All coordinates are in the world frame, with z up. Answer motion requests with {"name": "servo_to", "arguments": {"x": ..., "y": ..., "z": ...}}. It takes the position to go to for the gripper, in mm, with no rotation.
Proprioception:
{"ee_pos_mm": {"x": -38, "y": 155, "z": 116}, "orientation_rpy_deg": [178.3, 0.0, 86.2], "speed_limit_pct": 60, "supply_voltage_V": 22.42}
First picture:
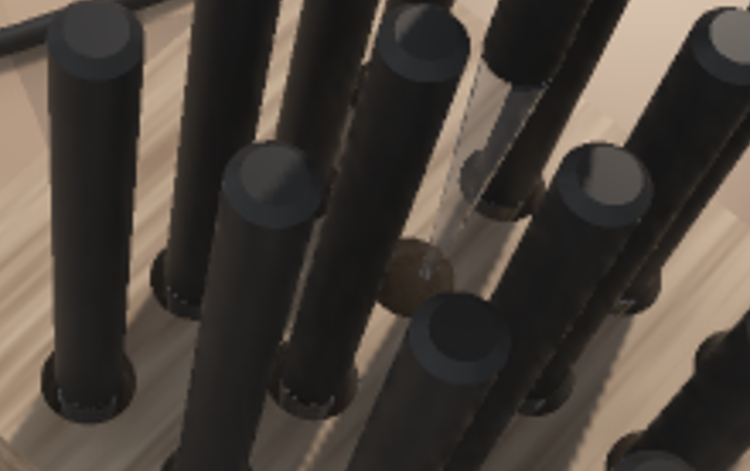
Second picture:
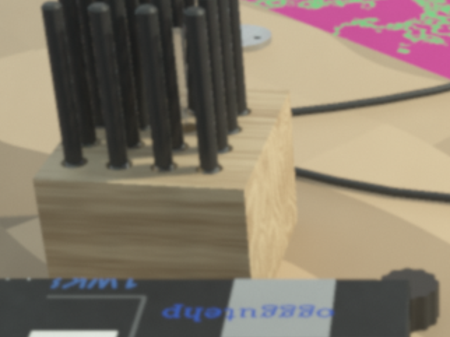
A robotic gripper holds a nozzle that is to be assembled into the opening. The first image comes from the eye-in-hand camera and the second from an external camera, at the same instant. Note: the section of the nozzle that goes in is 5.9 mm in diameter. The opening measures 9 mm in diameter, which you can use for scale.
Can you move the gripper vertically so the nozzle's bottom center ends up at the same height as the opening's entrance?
{"name": "servo_to", "arguments": {"x": -38, "y": 155, "z": 114}}
